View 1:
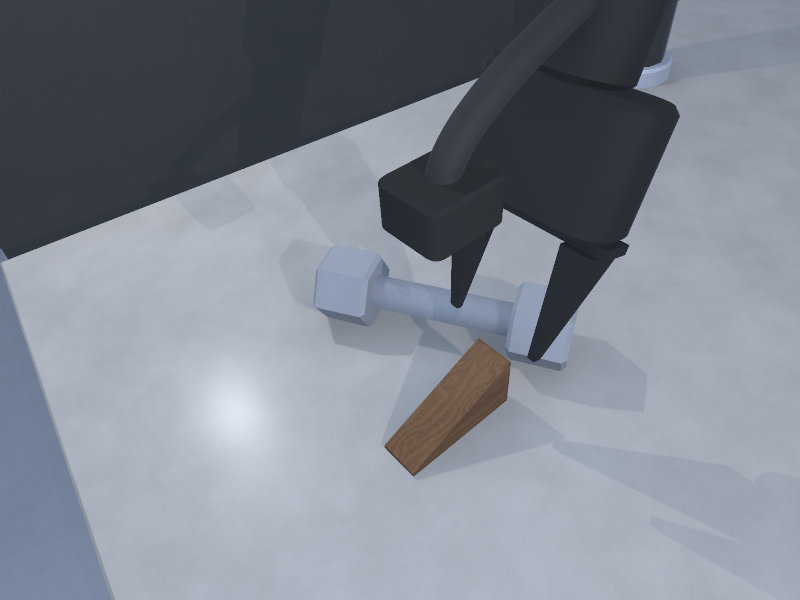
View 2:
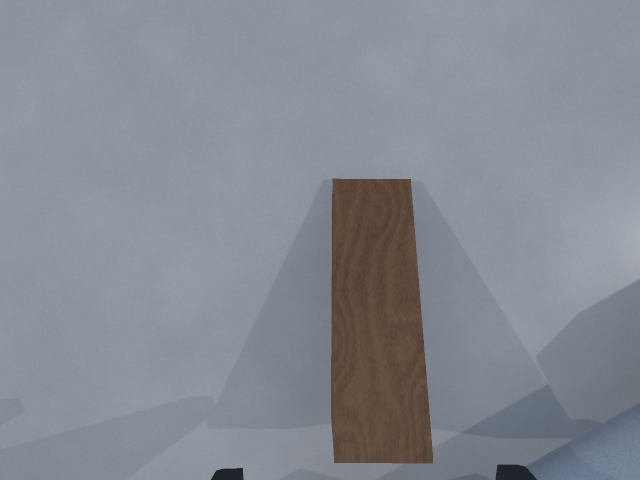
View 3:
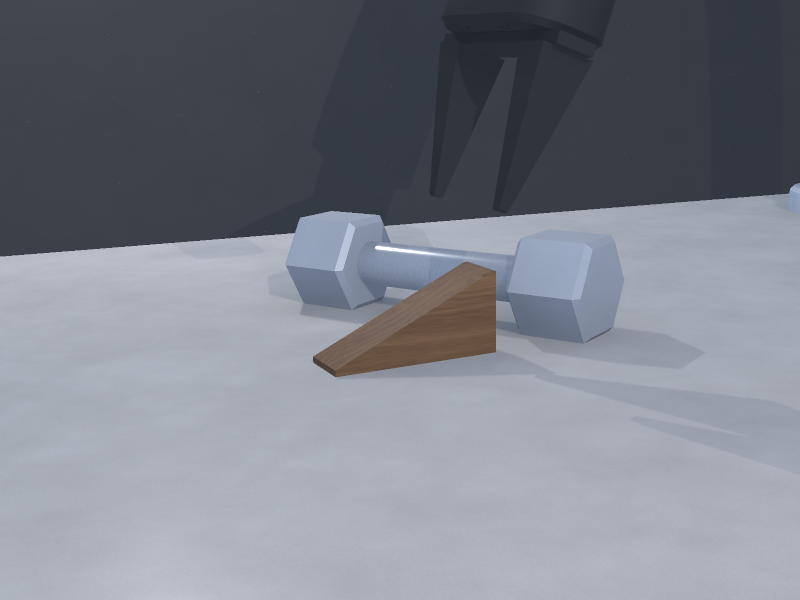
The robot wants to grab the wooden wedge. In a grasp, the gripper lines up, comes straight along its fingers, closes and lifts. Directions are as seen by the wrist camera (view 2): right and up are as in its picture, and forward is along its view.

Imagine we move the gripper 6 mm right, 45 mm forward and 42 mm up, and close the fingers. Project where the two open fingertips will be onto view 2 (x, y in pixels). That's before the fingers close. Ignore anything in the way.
[285, 264] and [462, 262]

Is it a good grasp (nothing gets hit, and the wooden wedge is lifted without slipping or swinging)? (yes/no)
no

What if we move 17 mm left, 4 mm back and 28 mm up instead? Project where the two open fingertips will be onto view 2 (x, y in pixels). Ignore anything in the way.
[154, 347] and [416, 343]

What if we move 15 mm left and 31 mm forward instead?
[207, 422] and [402, 419]

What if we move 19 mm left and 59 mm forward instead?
[212, 391] and [374, 389]
